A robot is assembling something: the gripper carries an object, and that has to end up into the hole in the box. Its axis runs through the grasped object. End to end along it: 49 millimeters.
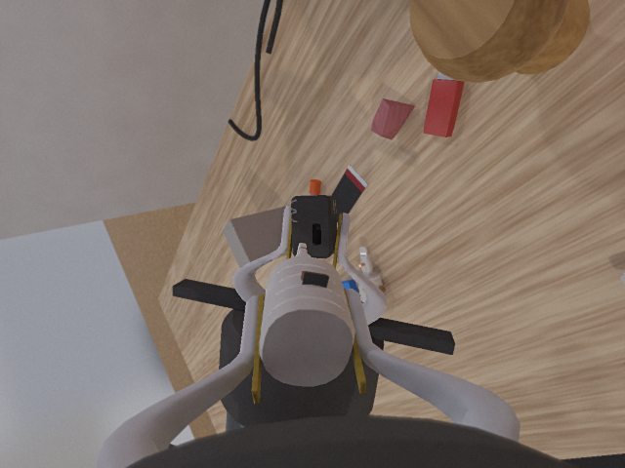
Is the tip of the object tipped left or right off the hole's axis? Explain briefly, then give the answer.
Tip at [300, 251]
30 mm back along its center line: [303, 299]
If it were straight, that would be at [270, 267]
The difference has a component of 30.4 px right
At about 3.74 px/mm, that's 30.4 / 3.74 = 8.1 mm
Its tail end leans asin(8.1 / 30) = 16° that way, so its tip points left
Final answer: left
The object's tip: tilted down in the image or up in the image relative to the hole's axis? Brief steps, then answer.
Tip at [300, 251]
30 mm back along its center line: [303, 299]
If it were straight, that would be at [270, 267]
The difference has a component of 33.0 px down in the image
At about 3.82 px/mm, that's 33.0 / 3.82 = 8.6 mm
Its tail end leans asin(8.6 / 30) = 17° that way, so its tip points up in the image
Final answer: up
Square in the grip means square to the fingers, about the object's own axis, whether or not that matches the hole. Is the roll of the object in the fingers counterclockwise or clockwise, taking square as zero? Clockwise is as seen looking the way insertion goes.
clockwise
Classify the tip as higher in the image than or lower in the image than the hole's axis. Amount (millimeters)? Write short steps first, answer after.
Tip at [300, 251], hole at [316, 234]
Gap along the axis ≈ 27.4 mm
Pushed straight in, it lands at [317, 242]
Its miss has a component of 7.5 px down in the image
Scale that way ≈ 2.41 px/mm
Offset = 7.5 / 2.41 = 3.1 mm
Final answer: lower, 3.1 mm
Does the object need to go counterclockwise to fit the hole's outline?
Yes
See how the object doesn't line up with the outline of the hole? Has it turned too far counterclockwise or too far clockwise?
clockwise
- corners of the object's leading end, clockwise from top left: [299, 242], [304, 243], [301, 259], [296, 258]
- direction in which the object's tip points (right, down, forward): [-0.06, -0.37, 0.93]
